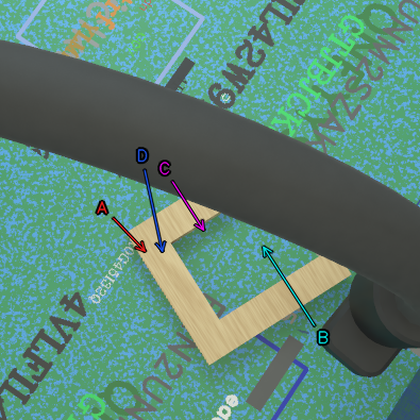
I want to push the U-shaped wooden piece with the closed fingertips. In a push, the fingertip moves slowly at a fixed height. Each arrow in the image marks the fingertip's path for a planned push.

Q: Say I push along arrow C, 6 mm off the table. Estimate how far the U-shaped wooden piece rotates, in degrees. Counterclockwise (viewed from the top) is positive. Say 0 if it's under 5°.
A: 0
